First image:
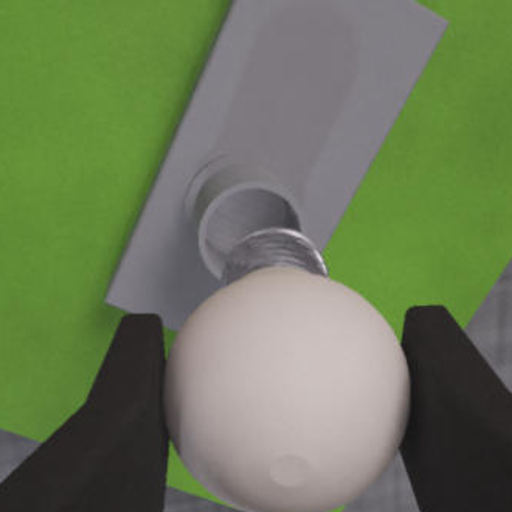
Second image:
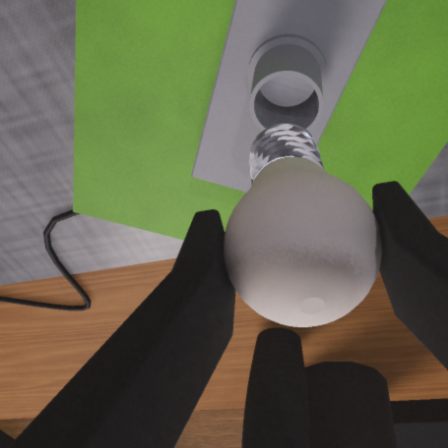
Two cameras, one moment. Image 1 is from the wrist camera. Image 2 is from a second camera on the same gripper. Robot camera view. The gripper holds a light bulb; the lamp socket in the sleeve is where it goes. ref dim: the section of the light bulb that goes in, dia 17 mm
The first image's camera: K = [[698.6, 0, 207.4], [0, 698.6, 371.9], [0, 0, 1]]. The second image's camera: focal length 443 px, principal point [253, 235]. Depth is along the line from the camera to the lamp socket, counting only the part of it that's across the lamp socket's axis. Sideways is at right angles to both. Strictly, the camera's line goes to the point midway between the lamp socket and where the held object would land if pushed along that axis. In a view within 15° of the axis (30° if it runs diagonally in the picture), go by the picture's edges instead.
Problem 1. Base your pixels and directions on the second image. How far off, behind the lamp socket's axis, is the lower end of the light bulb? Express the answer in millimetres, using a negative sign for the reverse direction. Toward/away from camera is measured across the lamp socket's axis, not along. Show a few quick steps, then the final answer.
The second image: leading end at [283, 153], lamp socket at [286, 106]
The first image: leading end at [274, 275], lamp socket at [253, 237]
Let g be the gap along the axis, d the offset away from the second image's camera, and s the offset to the right in the second image
s ≈ -0.4 mm
In the second image it looks 11.0 mm out along the axis: 0.47 g + 0.88 d = 11.0
In the first image it looks 6.9 mm out along the axis: 0.3 g - 0.79 d - 0.53 s = 6.9
Solving: g = 22.9 mm, d = 0.2 mm
Final answer: 0.2
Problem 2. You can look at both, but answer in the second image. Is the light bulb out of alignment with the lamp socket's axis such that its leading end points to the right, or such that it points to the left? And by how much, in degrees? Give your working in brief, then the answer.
Leading end at [283, 153]
30 mm back along its center line: [297, 230]
If it were straight, that would be at [279, 239]
The difference has a component of 17.4 px to the right
At about 5.17 px/mm, that's 17.4 / 5.17 = 3.4 mm
Its back end leans asin(3.4 / 30) = 7° that way, so its leading end points to the left
Final answer: Left, 7°
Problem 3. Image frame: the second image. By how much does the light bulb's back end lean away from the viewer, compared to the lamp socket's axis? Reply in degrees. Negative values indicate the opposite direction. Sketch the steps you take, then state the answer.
Leading end at [283, 153]
30 mm back along its center line: [297, 230]
If it were straight, that would be at [279, 239]
The difference has a component of 9.5 px toward the viewer
At about 3.68 px/mm, that's 9.5 / 3.68 = 2.6 mm
Its back end leans asin(2.6 / 30) = 5° that way, so its leading end points away from the viewer
Final answer: -5
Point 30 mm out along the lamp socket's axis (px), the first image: [279, 292]
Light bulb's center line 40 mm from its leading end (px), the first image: [285, 417]
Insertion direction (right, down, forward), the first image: [-0.07, -0.45, 0.89]
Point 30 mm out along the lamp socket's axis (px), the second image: [284, 170]
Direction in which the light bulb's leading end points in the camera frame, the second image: [-0.04, -0.64, 0.77]
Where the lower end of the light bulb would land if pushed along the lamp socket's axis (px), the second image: [284, 107]
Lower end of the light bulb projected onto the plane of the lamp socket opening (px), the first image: [255, 236]
